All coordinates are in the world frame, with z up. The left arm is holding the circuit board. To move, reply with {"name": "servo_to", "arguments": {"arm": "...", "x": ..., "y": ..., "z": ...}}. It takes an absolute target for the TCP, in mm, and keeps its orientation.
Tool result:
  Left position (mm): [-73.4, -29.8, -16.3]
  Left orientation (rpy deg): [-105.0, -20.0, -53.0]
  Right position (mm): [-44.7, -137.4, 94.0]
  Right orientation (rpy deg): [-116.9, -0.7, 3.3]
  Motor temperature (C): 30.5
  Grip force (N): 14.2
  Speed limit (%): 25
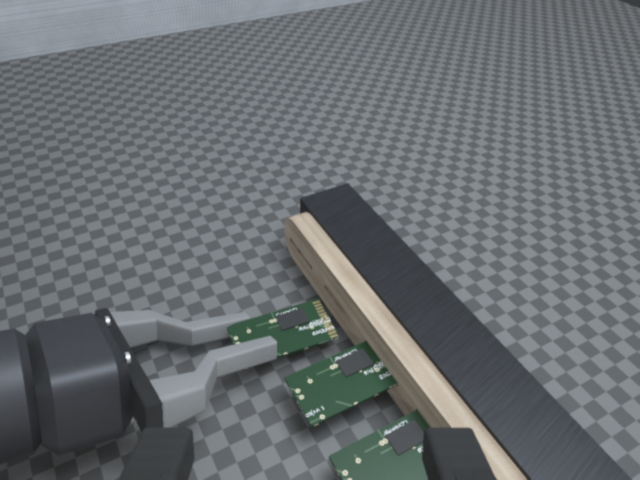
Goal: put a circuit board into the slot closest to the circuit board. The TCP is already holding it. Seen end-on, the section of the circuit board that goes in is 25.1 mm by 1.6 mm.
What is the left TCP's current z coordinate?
-16.3
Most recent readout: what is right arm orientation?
[-116.9, -0.7, 3.3]
